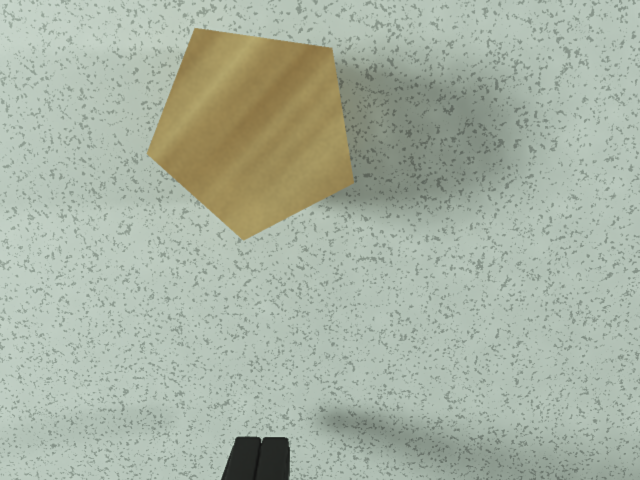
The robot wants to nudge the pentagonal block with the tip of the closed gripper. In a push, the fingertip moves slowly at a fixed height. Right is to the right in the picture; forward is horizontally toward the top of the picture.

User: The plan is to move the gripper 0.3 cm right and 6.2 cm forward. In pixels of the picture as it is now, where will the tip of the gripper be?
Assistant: (267, 191)

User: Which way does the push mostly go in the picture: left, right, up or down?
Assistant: up

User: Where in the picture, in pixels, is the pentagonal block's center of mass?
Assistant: (268, 127)

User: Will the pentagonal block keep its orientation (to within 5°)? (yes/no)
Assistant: yes
